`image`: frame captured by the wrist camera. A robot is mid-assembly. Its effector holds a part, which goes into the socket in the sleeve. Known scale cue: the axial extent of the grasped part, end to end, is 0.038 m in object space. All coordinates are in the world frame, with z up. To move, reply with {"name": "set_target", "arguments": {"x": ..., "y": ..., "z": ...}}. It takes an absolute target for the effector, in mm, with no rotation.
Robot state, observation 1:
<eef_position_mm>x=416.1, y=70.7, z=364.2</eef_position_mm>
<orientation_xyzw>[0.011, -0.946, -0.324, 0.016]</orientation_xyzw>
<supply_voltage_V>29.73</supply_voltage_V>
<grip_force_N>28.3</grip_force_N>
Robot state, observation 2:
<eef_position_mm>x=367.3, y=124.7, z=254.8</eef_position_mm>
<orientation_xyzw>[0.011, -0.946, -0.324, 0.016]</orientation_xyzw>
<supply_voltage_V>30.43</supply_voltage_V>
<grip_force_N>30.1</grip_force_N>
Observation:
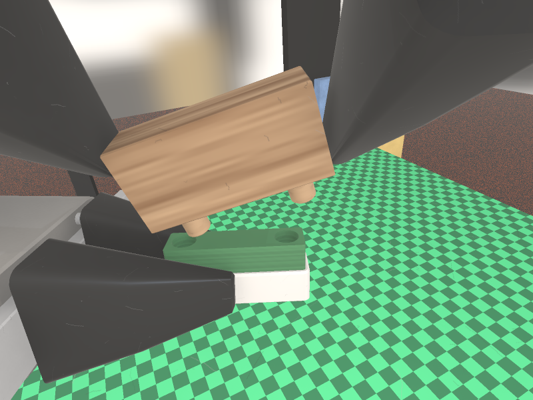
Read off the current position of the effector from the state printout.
x=367.3, y=124.7, z=254.8

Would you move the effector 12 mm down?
{"name": "set_target", "arguments": {"x": 367.3, "y": 124.7, "z": 242.8}}

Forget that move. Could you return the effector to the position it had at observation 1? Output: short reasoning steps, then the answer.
Now at x=367.3, y=124.7, z=254.8
Move by x=48.8, y=-54.0, z=109.4
x: 367.3 + 48.8 = 416.1
y: 124.7 - 54.0 = 70.7
z: 254.8 + 109.4 = 364.2
Answer: {"name": "set_target", "arguments": {"x": 416.1, "y": 70.7, "z": 364.2}}
